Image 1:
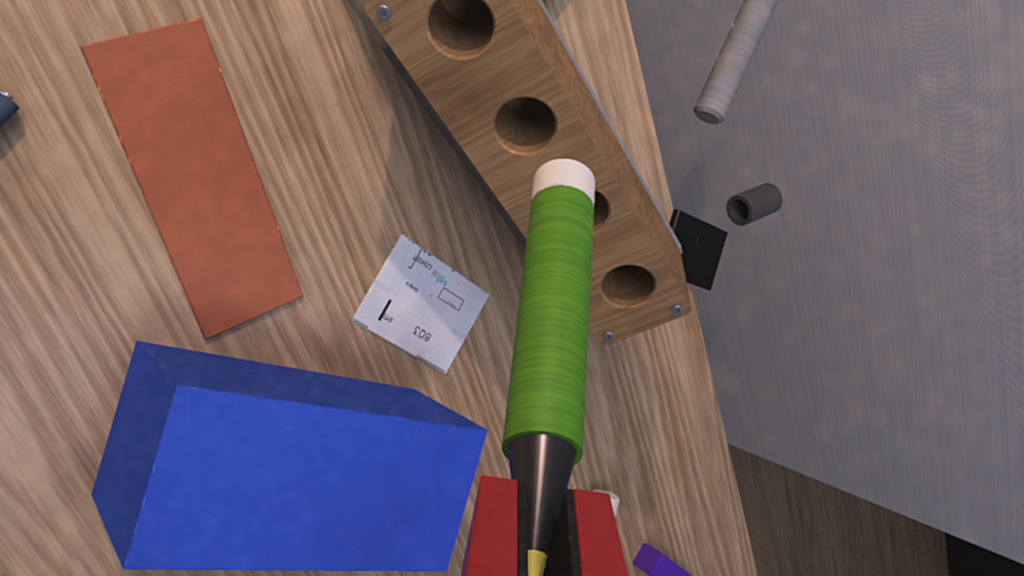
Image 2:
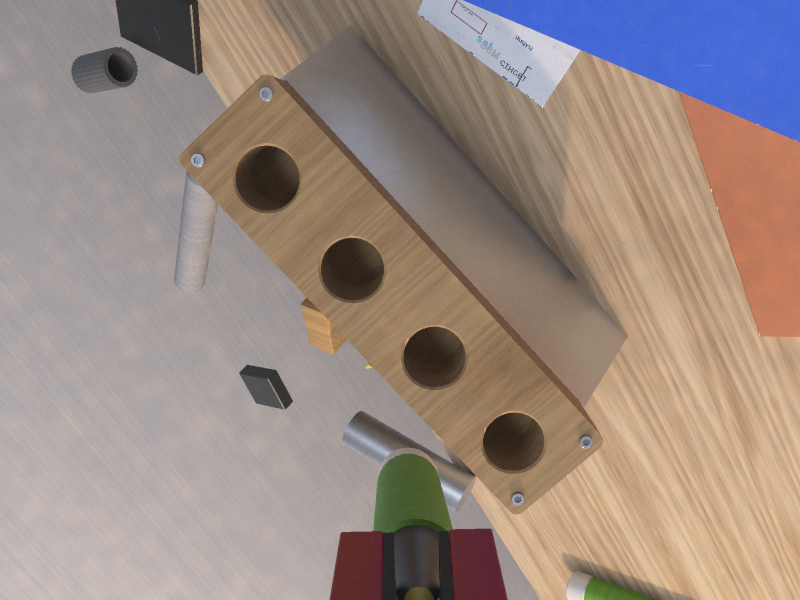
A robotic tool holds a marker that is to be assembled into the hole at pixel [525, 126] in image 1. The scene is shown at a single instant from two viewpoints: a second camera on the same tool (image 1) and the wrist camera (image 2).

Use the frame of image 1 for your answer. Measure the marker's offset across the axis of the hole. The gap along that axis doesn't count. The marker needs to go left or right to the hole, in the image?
Left
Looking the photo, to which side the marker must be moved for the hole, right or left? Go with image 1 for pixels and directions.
Left
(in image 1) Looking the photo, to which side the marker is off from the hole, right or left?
Right
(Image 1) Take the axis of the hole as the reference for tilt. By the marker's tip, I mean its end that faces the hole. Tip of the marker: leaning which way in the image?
Right
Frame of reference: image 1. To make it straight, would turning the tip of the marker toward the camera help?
No
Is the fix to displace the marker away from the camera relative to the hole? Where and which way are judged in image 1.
Yes
